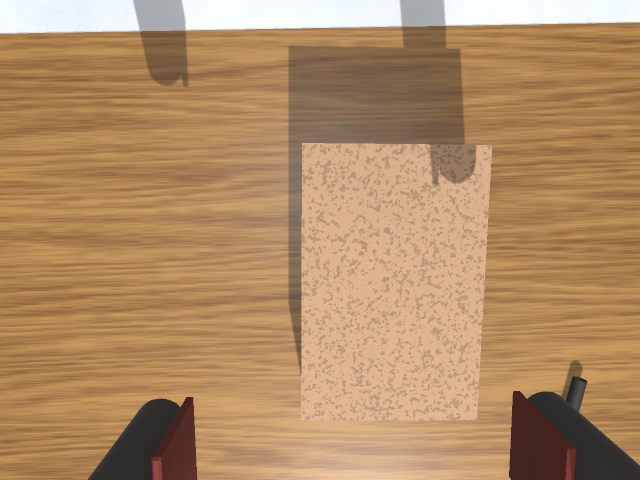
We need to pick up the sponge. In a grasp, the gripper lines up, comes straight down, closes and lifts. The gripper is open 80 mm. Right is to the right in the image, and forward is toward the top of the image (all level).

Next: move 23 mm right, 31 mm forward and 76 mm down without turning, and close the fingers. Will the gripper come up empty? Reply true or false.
false
